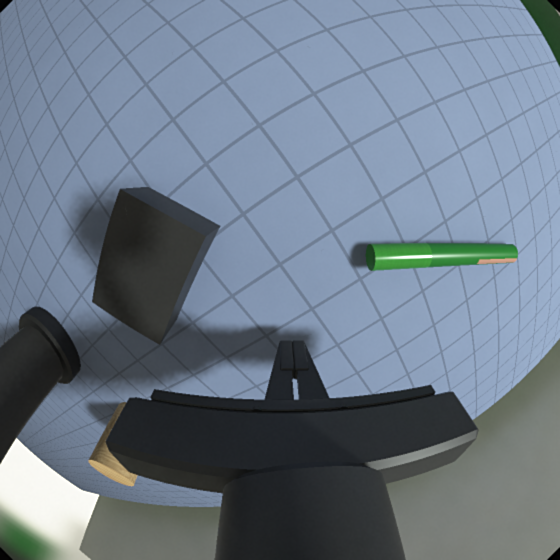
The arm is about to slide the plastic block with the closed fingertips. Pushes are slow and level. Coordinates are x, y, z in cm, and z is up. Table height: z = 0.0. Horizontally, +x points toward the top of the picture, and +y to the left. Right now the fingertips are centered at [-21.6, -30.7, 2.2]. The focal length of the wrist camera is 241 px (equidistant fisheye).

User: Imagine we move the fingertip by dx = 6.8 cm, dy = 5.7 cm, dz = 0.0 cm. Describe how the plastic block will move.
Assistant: It slides, and turns counterclockwise by about 25° (seen from above).

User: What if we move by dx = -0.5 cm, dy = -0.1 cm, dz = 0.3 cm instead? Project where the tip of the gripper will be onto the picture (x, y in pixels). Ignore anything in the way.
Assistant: [293, 355]
